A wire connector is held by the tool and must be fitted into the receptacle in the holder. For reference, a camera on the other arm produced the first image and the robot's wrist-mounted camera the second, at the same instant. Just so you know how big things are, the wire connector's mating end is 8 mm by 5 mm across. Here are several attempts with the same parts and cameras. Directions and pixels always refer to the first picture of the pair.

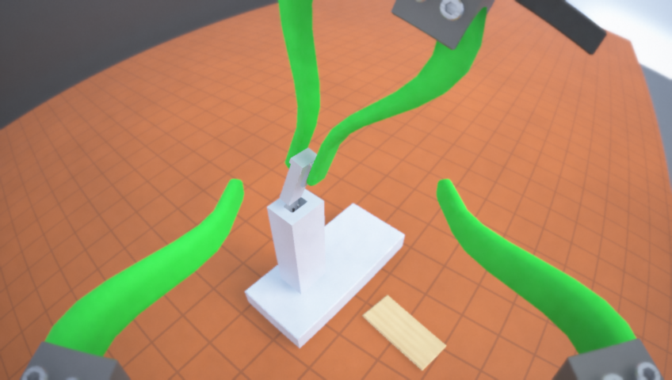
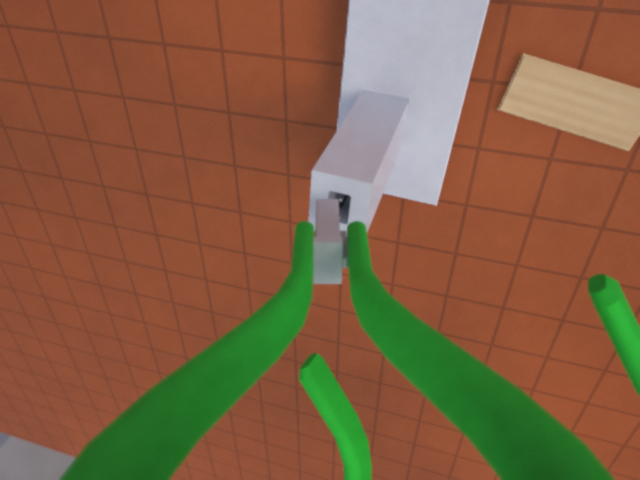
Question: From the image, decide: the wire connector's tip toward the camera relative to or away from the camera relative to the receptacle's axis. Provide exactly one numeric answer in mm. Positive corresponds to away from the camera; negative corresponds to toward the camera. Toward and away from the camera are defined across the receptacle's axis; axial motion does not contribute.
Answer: 1.1

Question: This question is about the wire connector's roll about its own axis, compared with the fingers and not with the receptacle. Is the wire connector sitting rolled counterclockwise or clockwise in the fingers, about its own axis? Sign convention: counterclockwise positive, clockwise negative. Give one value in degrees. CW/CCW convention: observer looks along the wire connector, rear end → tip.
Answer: 0

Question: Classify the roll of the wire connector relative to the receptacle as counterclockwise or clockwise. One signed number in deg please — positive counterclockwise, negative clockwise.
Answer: 6

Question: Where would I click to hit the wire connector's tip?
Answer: [290, 197]

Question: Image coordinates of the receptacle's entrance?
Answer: [295, 203]

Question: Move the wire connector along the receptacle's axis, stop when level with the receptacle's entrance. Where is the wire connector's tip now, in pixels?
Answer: [291, 202]

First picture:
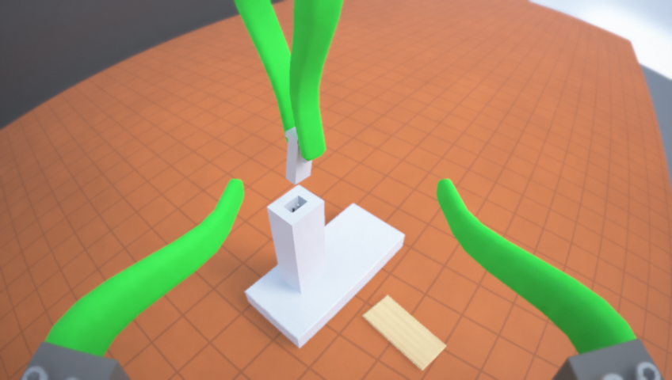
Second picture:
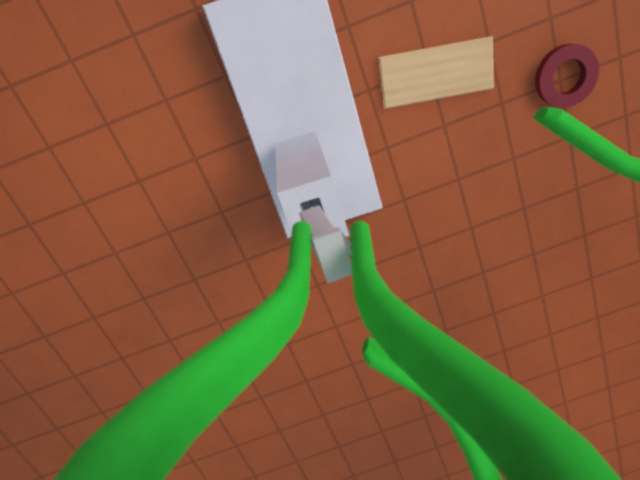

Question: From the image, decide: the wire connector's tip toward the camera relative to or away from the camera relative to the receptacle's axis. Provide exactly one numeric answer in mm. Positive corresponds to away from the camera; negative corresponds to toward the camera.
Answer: 1.9

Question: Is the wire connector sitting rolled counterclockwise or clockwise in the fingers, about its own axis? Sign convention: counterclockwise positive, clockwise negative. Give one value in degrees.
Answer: 17

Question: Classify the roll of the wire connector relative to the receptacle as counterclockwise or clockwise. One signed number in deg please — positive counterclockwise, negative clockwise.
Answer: 0

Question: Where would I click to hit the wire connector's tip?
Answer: [297, 176]

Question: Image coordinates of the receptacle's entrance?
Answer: [295, 203]

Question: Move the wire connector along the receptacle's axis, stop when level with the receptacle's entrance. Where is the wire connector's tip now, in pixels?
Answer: [300, 200]

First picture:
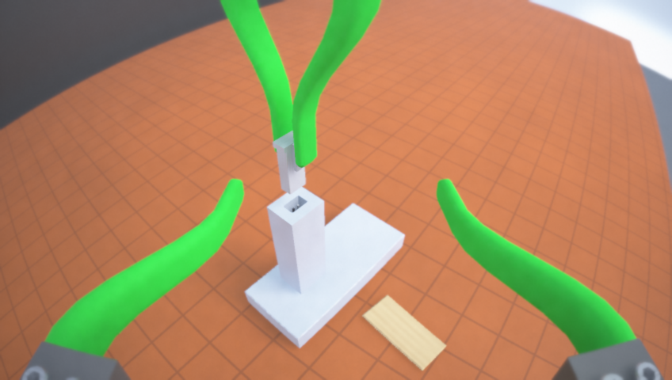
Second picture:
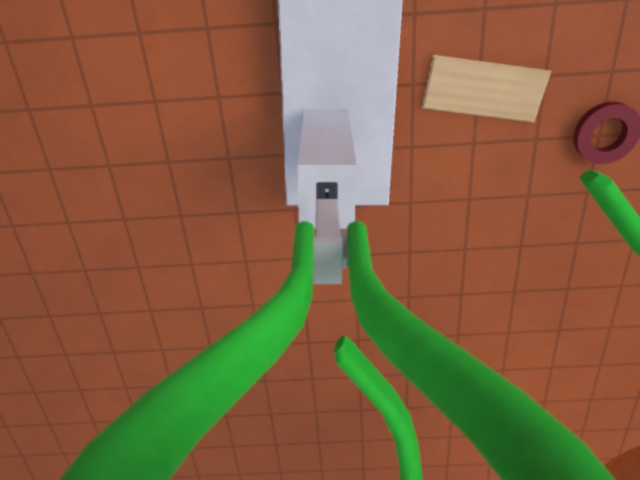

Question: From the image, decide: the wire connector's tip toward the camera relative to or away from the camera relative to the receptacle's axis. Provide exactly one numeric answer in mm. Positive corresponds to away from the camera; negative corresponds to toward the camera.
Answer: 0.0

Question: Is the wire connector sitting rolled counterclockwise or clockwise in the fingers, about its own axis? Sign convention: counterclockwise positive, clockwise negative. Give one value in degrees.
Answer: 0

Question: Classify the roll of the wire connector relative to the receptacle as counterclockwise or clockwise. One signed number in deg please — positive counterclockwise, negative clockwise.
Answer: 0

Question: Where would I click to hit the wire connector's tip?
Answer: [293, 186]

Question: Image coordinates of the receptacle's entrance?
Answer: [295, 203]

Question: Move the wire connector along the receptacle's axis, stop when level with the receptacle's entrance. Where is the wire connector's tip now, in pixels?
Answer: [295, 203]

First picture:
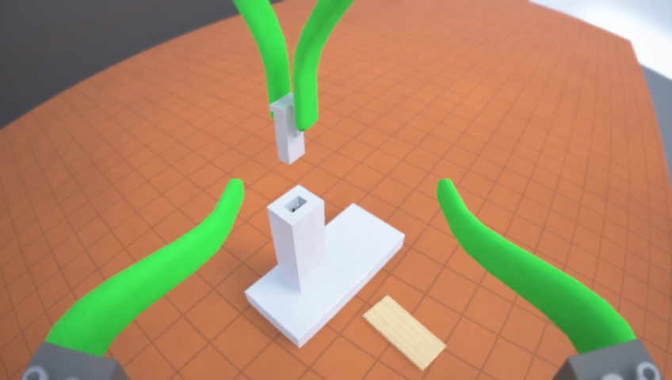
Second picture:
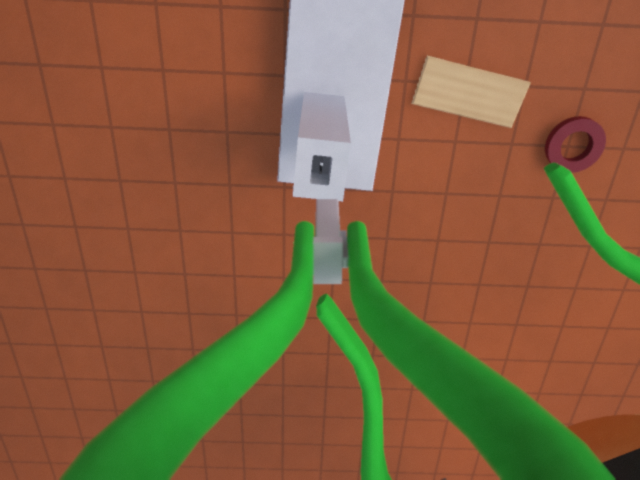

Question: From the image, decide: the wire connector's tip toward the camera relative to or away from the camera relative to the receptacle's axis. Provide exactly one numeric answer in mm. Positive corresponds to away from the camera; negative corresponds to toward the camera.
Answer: -1.8

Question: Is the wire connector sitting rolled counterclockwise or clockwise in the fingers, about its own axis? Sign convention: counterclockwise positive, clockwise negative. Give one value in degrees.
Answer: 0

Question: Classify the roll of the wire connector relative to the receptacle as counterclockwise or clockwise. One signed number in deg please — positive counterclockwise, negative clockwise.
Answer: 6

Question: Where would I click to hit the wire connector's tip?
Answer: [291, 156]

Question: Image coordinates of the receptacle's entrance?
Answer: [295, 203]

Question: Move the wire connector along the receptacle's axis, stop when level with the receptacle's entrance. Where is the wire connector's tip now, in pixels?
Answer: [296, 207]

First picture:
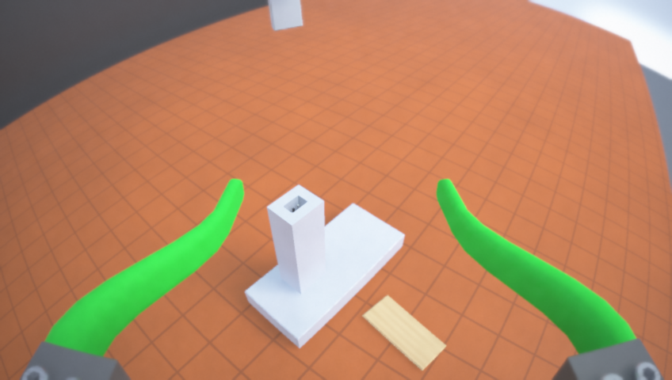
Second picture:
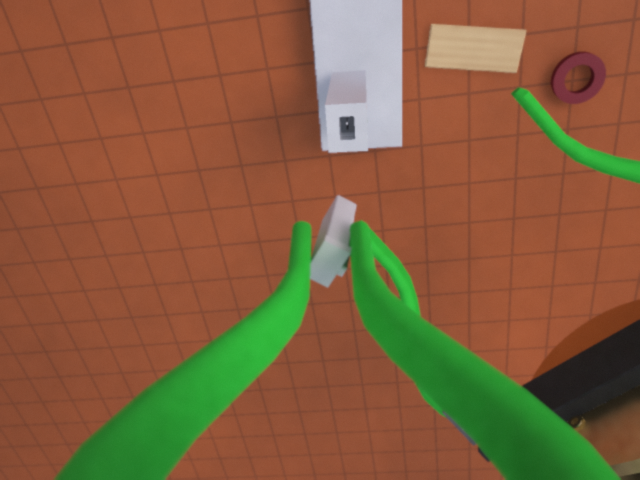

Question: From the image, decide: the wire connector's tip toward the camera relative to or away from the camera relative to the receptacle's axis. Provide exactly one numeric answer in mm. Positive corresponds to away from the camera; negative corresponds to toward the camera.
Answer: 1.6

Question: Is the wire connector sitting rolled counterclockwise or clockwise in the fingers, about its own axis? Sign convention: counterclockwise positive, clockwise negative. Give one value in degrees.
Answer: -27

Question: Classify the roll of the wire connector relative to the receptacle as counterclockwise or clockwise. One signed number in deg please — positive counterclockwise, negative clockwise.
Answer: -31

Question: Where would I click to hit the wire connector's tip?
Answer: [287, 26]

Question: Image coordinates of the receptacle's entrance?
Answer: [295, 203]

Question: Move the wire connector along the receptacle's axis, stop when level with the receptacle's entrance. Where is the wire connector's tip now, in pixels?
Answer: [299, 200]

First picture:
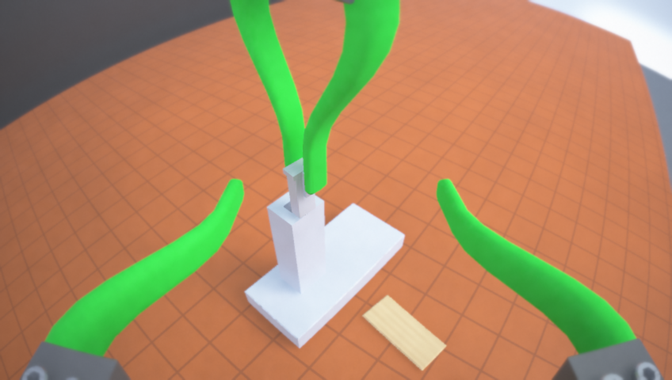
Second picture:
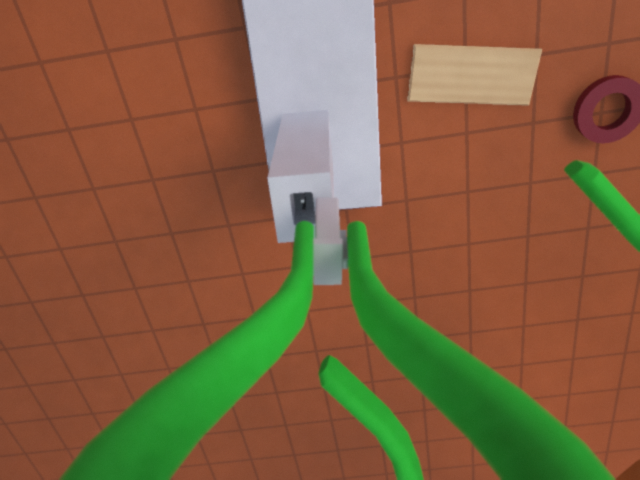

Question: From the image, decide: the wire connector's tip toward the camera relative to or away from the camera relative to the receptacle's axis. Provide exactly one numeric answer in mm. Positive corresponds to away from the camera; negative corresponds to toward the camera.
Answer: -4.7

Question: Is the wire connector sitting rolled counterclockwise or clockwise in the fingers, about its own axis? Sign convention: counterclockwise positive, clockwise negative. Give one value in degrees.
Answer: 0

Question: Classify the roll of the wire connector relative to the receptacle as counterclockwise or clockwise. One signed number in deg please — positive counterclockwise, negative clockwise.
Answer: -5

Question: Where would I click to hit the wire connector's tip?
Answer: [303, 209]

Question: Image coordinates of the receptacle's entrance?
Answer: [295, 203]

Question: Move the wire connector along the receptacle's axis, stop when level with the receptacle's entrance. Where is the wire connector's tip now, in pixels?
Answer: [304, 212]
